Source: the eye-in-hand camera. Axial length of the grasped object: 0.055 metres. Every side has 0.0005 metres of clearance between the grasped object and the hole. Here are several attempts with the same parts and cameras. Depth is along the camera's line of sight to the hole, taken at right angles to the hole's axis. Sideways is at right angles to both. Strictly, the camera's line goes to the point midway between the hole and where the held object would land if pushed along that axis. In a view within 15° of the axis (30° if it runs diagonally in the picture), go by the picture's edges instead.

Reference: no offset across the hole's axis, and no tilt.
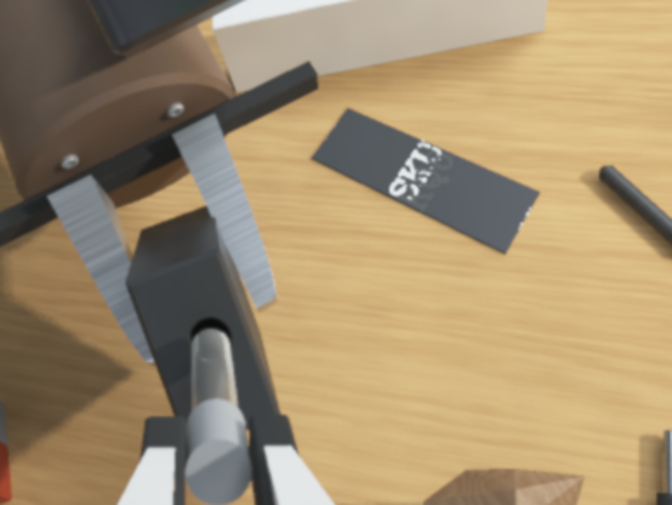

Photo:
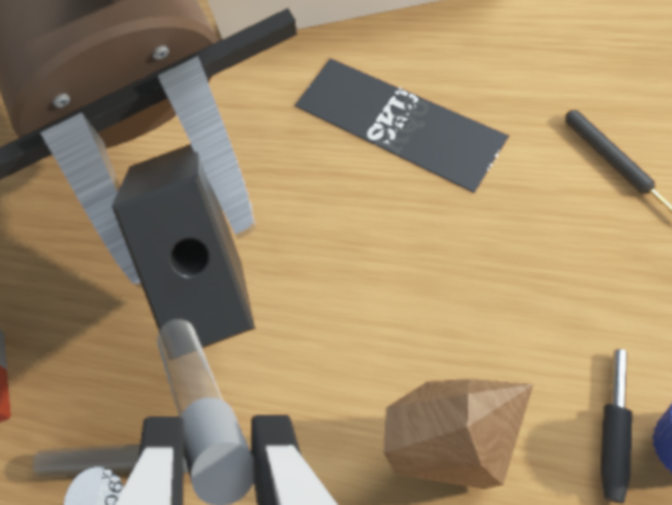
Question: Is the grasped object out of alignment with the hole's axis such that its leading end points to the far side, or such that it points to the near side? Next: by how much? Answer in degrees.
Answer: Near side, 0.6°
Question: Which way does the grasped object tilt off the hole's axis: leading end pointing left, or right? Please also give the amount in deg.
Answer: Left, 9.2°
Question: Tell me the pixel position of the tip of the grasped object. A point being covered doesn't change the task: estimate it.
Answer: (175, 336)

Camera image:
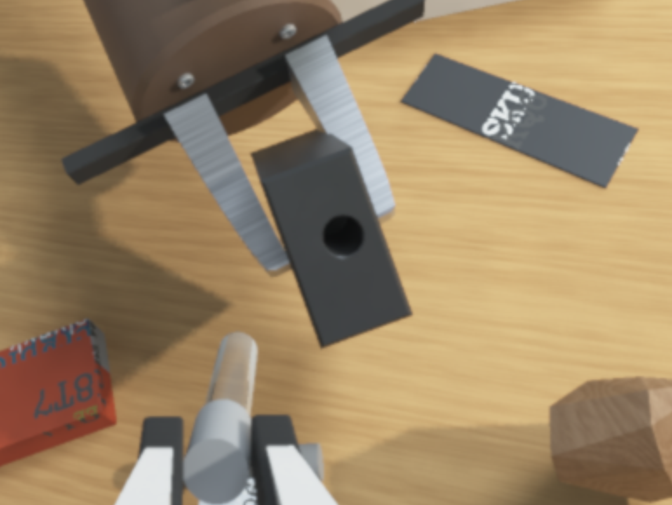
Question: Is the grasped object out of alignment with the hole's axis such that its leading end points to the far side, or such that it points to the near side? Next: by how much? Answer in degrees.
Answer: Far side, 2.0°
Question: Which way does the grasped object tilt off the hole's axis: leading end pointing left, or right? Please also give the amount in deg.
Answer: Right, 4.7°
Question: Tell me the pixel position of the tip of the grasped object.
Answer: (238, 349)

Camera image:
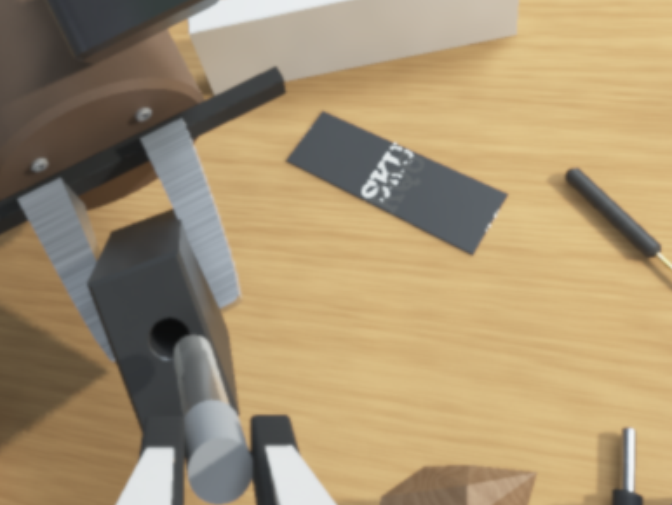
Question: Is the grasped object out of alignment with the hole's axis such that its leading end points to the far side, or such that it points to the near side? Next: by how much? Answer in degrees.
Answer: Far side, 1.8°
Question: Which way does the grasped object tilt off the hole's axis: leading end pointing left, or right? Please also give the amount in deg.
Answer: Left, 4.6°
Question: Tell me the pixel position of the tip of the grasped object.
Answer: (192, 353)

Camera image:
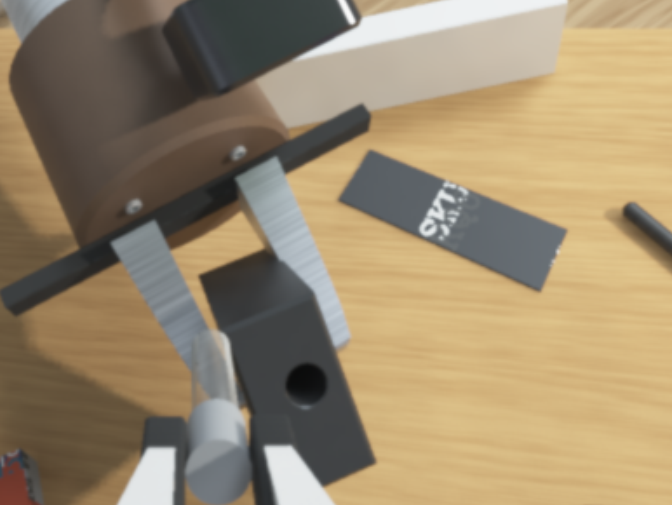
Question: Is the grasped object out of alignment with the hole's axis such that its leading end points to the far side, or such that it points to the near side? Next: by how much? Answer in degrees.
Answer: Near side, 0.6°
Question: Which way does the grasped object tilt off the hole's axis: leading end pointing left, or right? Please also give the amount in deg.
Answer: Right, 5.6°
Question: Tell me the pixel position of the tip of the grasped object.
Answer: (210, 346)

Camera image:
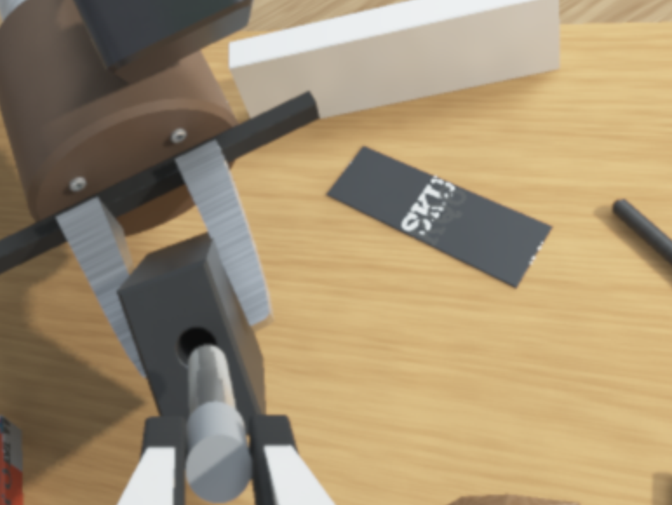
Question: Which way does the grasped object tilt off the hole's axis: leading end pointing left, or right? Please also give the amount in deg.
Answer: Left, 5.1°
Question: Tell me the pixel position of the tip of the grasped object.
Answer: (207, 364)

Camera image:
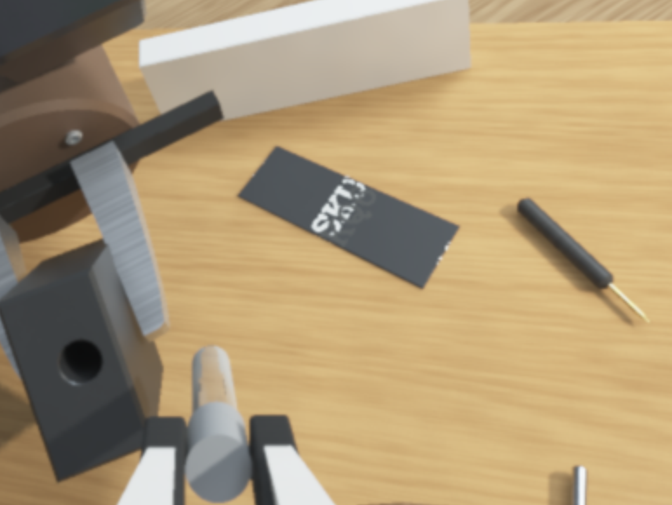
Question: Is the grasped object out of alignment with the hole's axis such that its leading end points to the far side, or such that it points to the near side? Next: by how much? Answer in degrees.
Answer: 0.0°
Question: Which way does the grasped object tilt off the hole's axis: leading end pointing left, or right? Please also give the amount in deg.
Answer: 0.0°
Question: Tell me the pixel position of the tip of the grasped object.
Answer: (210, 364)

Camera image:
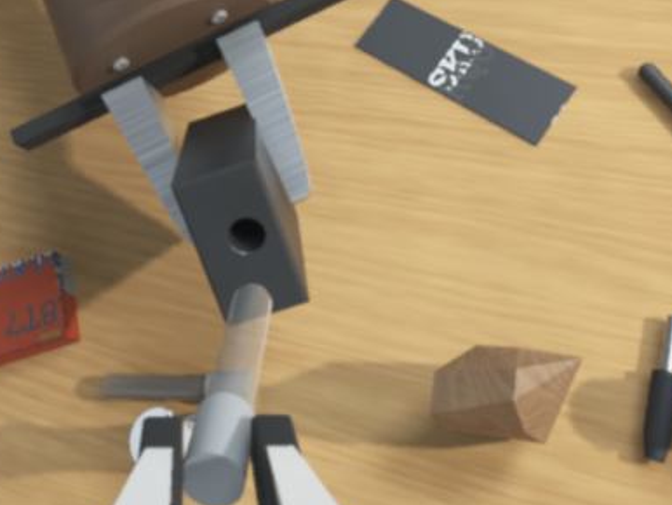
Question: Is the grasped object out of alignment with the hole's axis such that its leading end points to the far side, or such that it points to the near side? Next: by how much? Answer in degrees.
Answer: Near side, 1.9°
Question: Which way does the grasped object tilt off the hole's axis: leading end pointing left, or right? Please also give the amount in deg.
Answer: Right, 6.8°
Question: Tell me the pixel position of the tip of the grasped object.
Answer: (252, 299)
